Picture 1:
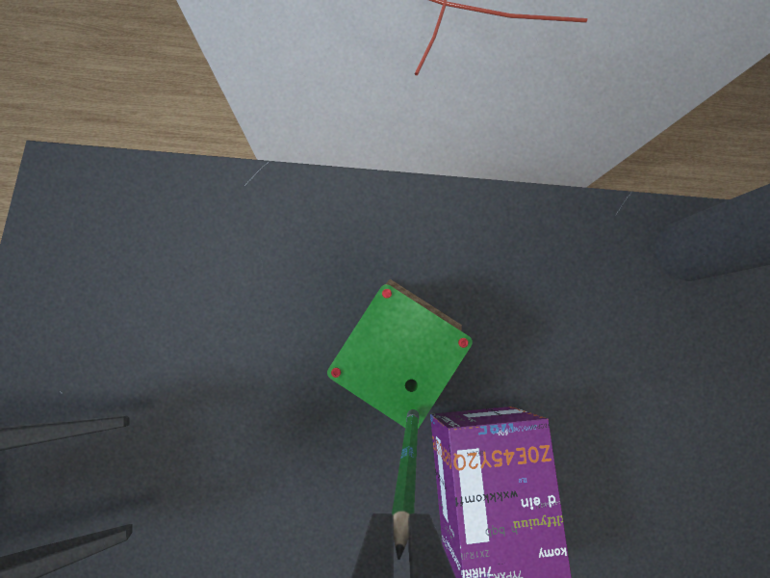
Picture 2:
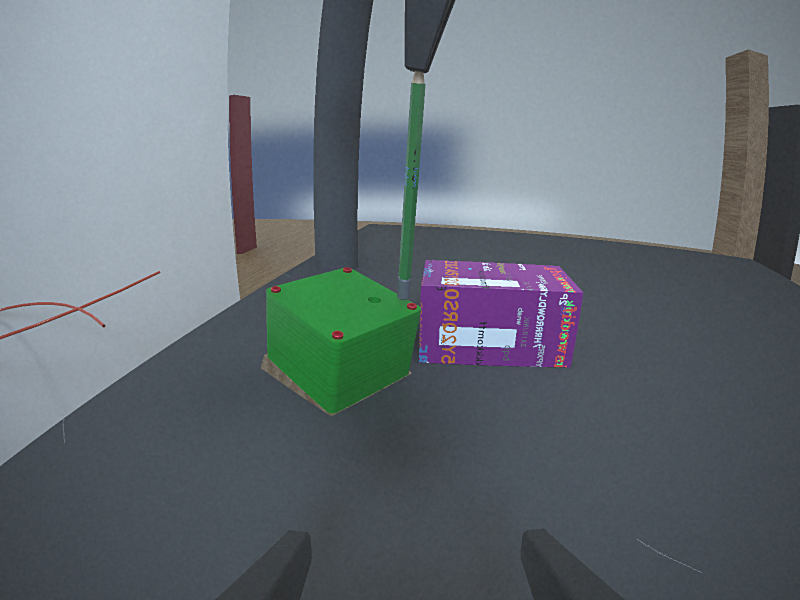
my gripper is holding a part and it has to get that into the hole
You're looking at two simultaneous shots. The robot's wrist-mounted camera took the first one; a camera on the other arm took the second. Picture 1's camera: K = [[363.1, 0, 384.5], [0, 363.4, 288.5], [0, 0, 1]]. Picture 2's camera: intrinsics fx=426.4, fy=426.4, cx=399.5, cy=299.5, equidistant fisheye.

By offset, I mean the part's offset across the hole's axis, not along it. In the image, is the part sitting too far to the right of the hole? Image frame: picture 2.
Yes
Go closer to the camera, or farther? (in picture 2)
Farther.
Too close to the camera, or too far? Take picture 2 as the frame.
Too close.
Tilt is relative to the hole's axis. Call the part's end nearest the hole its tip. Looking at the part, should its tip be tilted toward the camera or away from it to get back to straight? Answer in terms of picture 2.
toward
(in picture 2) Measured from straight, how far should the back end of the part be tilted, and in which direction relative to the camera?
3.8°, away from the camera
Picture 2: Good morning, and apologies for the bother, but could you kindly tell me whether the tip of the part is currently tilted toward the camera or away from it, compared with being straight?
Away
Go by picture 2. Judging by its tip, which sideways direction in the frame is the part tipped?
Right
